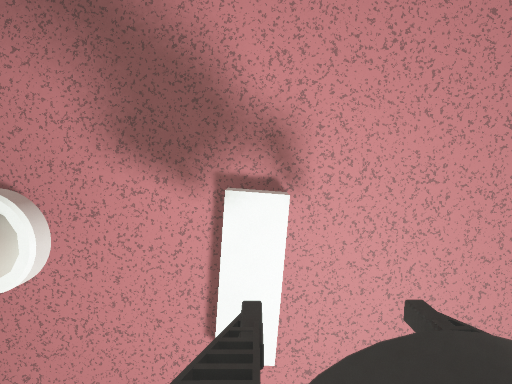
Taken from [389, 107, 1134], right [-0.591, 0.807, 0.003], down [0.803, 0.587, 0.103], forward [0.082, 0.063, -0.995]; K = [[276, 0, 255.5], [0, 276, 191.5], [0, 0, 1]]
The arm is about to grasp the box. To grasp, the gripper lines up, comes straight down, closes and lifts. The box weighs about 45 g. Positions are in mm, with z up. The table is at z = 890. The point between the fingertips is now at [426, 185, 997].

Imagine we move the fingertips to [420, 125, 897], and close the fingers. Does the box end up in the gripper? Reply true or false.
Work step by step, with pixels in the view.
Open fingertips: [208, 205] and [293, 204]
Their height above the table: 7 mm
Way in: clear.
The fingers overlap it by 17 mm from their tips.
Width at the pads: 52 mm
Once gripped, the pads press on it head-on.
Weight: about 45 g
Center of mass: [250, 275], 62 mm horizontally from the middle of where it's gripped
The pads can hold that.
Answer: true

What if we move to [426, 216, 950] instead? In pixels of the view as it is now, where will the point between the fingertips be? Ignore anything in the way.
[349, 299]

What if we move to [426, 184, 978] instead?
[322, 292]

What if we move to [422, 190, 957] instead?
[326, 278]

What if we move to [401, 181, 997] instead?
[357, 268]

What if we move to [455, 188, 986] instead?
[299, 342]

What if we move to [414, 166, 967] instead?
[307, 252]

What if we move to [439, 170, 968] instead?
[289, 288]

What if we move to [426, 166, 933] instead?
[288, 251]
